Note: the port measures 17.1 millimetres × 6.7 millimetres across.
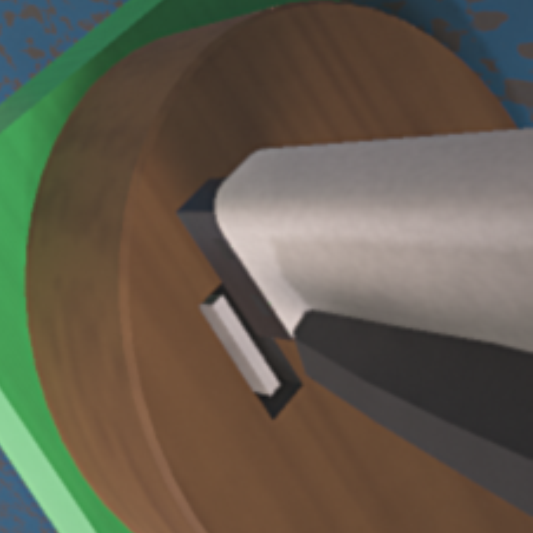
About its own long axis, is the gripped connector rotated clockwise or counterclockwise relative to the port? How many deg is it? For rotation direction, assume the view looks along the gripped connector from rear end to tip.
1° counterclockwise
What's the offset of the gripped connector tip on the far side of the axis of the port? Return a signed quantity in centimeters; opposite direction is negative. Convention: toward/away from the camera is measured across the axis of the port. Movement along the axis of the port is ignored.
-1.19
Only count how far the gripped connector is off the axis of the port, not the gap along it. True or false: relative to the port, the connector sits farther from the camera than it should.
False
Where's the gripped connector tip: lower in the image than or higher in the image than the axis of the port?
Higher
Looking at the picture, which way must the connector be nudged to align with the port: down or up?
Down
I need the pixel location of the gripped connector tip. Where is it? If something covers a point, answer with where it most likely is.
[232, 256]
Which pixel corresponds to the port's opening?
[252, 346]
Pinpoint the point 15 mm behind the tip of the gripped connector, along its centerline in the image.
[365, 264]
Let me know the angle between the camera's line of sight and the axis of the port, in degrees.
48
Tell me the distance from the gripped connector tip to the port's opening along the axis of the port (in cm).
0.82
